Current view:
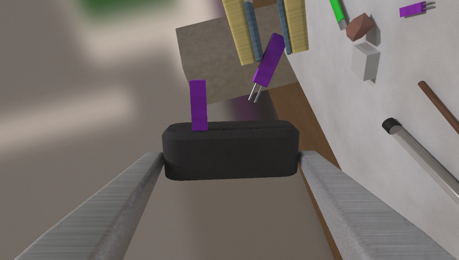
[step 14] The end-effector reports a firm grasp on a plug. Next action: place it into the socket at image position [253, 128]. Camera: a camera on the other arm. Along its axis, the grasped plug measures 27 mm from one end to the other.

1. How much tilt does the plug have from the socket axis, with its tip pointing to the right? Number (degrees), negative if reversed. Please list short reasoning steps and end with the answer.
Tip at [252, 101]
20 mm back along its center line: [272, 54]
If it were straight, that would be at [252, 50]
The difference has a component of 20.2 px to the right
At about 2.58 px/mm, that's 20.2 / 2.58 = 7.8 mm
Its rear end leans asin(7.8 / 20) = 23° that way, so its tip points to the left
Final answer: -23
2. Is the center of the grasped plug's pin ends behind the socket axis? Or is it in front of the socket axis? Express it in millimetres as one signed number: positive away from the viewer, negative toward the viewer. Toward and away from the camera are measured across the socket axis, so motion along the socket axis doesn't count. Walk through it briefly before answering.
Tip at [252, 101], socket at [253, 128]
Gap along the axis ≈ 10.5 mm
Pushed straight in, it lands at [252, 125]
Its miss has a component of 2.6 px away from the viewer
Scale that way ≈ 0.65 px/mm
Offset = 2.6 / 0.65 = 4.0 mm
Final answer: +4.0
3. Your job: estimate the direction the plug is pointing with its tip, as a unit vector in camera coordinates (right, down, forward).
[-0.37, 0.89, 0.27]
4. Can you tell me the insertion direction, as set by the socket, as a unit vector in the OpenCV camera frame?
[0.02, 0.96, 0.27]
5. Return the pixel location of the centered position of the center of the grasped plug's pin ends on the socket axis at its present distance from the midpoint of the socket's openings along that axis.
[253, 103]
